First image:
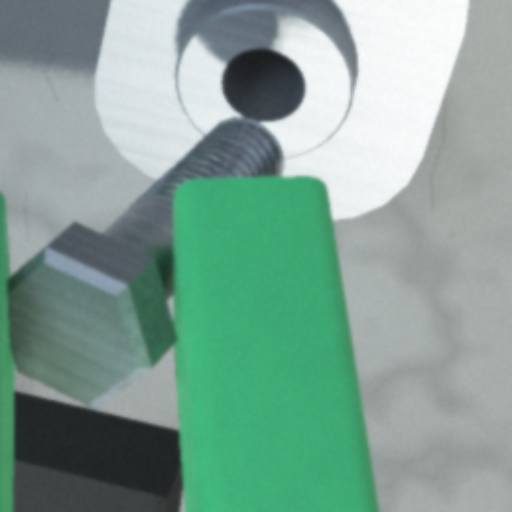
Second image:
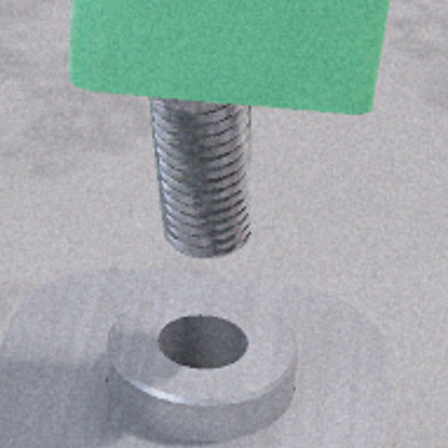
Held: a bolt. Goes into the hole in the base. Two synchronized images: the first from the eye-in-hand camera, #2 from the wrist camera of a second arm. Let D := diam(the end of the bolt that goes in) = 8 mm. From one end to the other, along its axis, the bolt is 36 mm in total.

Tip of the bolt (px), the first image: (246, 155)
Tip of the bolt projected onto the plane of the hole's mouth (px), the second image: (202, 341)
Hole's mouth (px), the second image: (202, 341)
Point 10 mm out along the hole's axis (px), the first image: (249, 142)
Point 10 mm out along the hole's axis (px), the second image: (208, 249)
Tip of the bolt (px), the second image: (209, 226)
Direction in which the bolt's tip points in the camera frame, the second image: [0.06, 0.61, 0.79]
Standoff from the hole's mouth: 12 mm
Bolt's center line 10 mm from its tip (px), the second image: (203, 145)
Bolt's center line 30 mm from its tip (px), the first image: (98, 303)
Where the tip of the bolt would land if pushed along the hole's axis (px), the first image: (263, 85)
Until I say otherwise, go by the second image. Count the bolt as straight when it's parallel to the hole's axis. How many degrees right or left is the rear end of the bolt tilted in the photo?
5° left.
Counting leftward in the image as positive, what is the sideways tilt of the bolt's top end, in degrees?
5°
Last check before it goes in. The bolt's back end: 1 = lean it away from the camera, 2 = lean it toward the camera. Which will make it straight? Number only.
1
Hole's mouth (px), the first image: (263, 85)
